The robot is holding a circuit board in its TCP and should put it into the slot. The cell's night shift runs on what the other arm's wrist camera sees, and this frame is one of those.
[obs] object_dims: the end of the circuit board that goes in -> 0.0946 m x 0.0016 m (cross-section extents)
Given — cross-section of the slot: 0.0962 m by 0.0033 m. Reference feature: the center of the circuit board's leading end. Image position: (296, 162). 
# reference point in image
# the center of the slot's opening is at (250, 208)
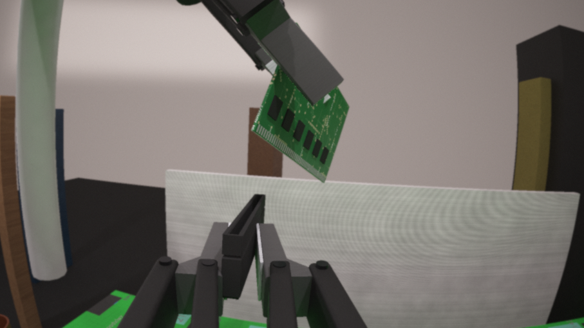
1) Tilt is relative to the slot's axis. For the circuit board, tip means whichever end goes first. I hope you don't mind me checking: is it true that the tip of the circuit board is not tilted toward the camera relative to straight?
No
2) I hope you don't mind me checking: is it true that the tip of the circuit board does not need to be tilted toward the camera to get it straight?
Yes
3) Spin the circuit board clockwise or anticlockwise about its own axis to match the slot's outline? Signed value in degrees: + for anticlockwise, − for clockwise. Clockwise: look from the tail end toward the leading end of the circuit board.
28
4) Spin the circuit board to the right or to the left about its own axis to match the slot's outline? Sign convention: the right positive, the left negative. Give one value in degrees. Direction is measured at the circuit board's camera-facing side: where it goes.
28
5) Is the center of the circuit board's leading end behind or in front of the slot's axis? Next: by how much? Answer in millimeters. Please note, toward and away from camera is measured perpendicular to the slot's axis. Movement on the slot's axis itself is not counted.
Can't tell exactly from this view: probably between 18.0 mm behind and 29.0 mm behind. I'd look again from closer, or from another side.
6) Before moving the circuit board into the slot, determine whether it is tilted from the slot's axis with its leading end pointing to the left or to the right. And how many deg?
17° left
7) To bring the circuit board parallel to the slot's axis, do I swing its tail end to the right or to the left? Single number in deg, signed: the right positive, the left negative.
-17
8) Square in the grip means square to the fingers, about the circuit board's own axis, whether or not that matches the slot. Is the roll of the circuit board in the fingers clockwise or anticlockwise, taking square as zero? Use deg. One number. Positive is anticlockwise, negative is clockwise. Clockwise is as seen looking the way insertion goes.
-29
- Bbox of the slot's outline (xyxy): [229, 194, 262, 233]
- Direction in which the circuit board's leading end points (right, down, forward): [-0.35, 0.93, -0.13]
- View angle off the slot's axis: 79°
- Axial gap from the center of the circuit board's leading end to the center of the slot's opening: 21.8 mm
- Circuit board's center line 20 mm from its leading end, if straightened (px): (298, 126)
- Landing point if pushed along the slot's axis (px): (293, 202)
